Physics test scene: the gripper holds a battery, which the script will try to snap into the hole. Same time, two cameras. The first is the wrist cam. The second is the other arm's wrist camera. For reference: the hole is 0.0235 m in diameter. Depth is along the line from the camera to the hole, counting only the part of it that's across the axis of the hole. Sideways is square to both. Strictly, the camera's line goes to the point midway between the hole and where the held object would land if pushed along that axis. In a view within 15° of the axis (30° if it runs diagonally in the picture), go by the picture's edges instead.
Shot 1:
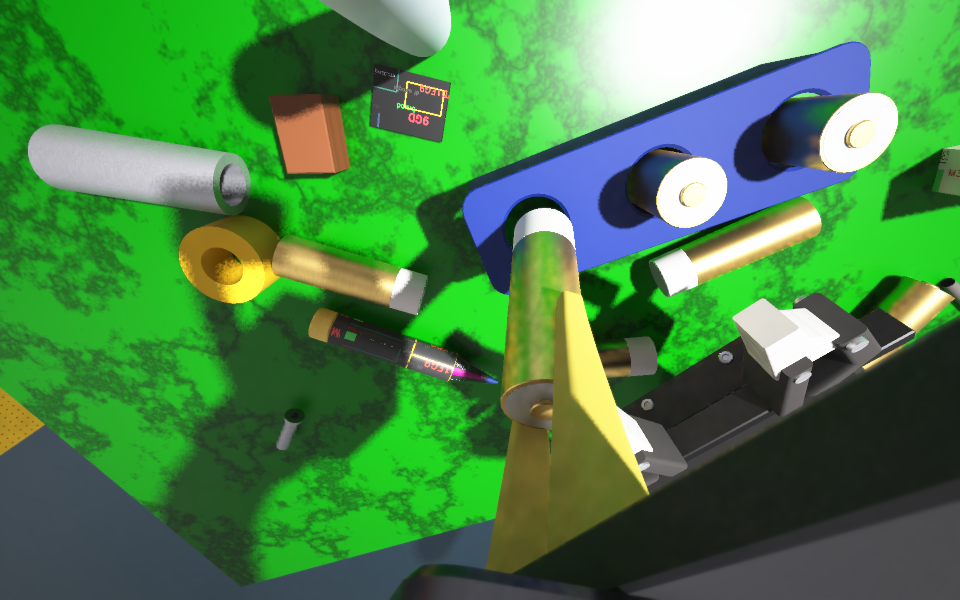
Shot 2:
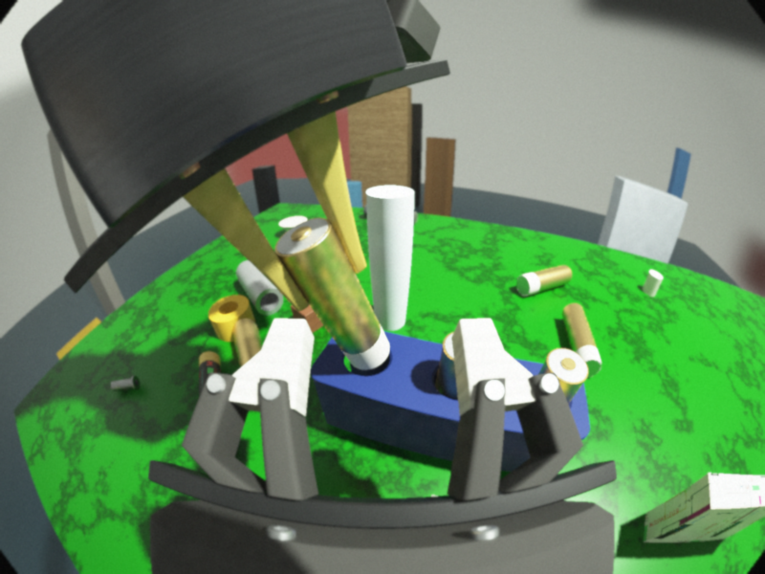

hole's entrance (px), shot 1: [536, 228]

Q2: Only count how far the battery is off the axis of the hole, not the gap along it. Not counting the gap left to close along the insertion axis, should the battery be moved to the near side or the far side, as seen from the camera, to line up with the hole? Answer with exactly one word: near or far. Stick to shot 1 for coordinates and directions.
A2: near

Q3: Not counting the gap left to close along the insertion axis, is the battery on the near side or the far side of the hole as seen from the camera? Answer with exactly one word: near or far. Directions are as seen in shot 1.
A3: far

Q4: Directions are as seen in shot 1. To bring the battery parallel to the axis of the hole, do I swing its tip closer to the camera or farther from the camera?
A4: farther
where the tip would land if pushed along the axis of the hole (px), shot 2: [369, 358]
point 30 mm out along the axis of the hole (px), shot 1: [547, 255]

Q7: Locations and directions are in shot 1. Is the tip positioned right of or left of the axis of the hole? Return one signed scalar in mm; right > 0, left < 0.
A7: +1.5

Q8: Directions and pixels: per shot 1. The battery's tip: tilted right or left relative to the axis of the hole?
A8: right
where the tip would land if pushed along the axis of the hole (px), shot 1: [541, 229]
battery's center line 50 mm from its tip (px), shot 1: [545, 339]
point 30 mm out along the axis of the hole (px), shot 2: [363, 310]
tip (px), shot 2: [368, 351]
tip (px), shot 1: [543, 233]
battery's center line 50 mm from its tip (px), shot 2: [325, 278]
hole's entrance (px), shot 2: [367, 357]
